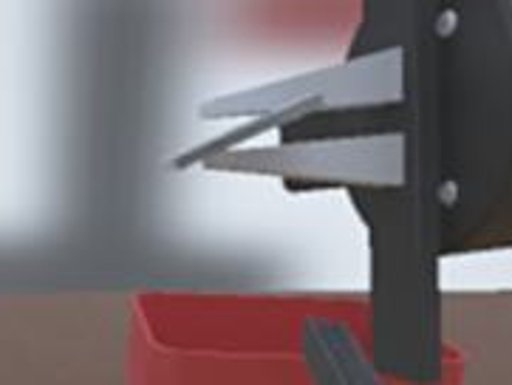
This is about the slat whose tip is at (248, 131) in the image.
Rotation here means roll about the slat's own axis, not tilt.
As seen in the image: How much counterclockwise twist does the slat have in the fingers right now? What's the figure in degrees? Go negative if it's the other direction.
+18
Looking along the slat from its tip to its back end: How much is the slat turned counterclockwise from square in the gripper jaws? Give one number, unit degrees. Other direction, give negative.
+18
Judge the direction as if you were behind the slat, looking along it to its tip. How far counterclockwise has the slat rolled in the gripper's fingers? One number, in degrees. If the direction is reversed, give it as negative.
-18
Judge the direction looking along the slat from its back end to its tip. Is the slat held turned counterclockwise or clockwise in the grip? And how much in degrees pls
Clockwise, 18°
